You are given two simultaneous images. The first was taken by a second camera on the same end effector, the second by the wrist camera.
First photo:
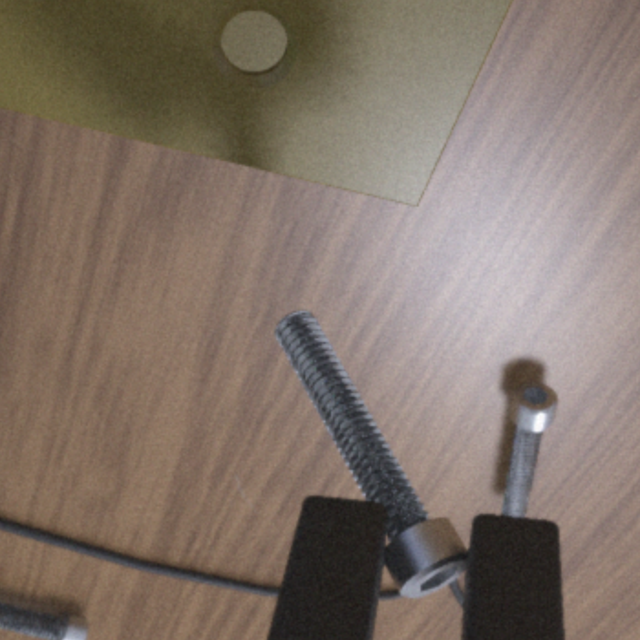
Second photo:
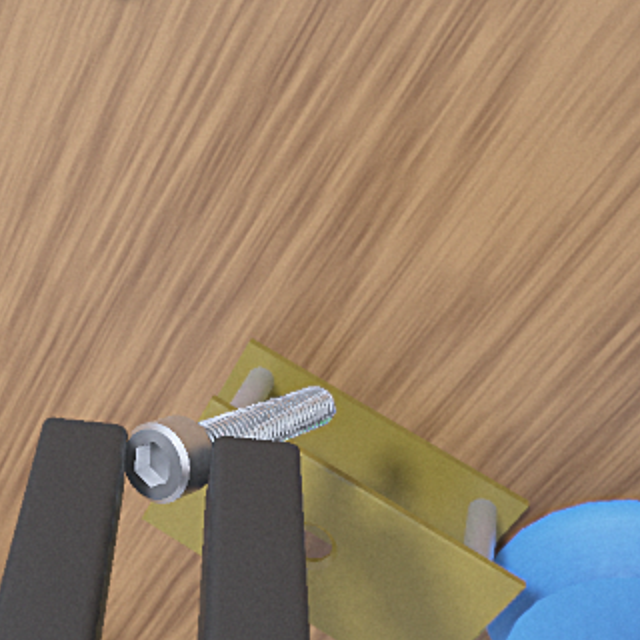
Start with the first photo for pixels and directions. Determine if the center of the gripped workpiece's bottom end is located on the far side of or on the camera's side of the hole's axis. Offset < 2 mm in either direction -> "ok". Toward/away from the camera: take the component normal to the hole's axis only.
far side

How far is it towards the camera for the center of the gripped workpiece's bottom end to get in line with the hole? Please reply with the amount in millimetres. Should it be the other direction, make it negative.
+32

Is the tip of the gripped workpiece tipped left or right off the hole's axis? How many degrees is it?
left, 17 degrees

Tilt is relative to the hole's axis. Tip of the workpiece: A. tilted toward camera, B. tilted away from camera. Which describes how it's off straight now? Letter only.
A

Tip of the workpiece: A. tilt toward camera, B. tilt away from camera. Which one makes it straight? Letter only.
B
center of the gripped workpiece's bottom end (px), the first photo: (293, 323)
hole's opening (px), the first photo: (255, 48)
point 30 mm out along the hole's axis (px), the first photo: (281, 201)
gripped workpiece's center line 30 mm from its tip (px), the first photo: (398, 508)
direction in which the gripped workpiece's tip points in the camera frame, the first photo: [-0.45, -0.80, 0.40]
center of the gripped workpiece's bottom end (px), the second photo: (317, 405)
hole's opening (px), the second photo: (308, 546)
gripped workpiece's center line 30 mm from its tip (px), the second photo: (201, 446)
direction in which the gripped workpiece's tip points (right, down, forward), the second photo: [0.62, -0.14, 0.77]
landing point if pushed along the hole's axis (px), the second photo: (330, 375)
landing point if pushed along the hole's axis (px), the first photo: (285, 275)

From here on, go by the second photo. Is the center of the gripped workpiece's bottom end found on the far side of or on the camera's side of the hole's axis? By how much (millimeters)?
camera's side, 32 mm

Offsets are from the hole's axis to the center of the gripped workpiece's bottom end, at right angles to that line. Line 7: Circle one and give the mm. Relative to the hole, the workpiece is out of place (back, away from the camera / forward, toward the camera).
Forward, toward the camera, 32 mm
